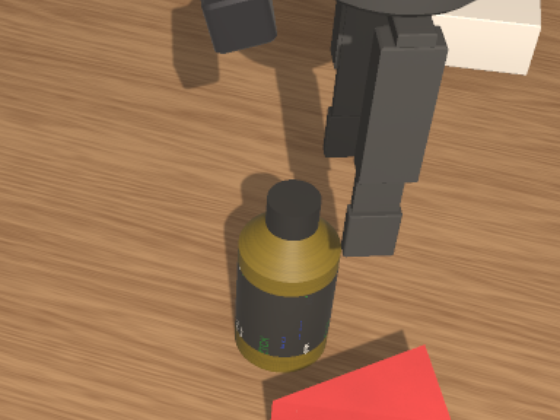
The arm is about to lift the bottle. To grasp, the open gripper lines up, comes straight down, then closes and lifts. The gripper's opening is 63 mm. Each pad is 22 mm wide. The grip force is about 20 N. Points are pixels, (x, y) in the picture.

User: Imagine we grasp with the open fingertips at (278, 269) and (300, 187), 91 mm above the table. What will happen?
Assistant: It's held firmly, and lifts cleanly.
